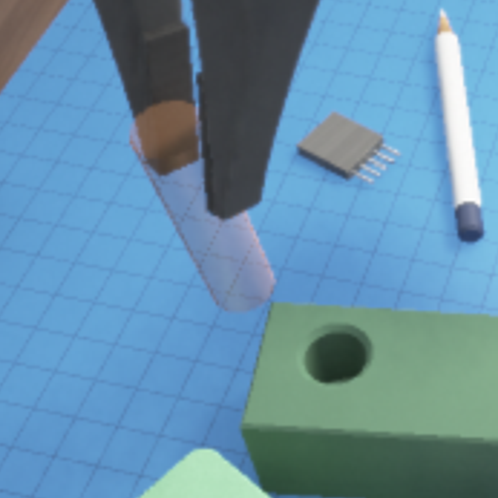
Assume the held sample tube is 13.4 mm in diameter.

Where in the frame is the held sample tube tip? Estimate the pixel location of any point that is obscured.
(244, 288)
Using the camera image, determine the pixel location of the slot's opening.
(334, 354)
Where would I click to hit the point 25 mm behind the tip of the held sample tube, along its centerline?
(209, 217)
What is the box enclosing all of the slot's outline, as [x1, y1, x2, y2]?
[303, 328, 366, 381]
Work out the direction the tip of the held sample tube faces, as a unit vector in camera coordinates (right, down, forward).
[0.06, 0.55, 0.83]
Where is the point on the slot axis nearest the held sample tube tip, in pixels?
(314, 261)
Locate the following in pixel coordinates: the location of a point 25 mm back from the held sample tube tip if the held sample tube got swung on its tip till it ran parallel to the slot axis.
(220, 211)
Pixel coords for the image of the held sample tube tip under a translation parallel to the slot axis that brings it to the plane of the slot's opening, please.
(272, 380)
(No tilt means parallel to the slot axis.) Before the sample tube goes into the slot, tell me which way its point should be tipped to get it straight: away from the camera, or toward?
Toward
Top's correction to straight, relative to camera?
2° away from the camera.
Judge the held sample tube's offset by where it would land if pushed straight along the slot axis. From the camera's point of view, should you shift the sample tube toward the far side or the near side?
The far side
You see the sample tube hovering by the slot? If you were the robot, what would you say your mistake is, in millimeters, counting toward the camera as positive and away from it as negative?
+2.7 mm
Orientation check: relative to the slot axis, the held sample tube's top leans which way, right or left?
Left
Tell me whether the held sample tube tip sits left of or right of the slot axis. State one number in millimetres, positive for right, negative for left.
-15.7
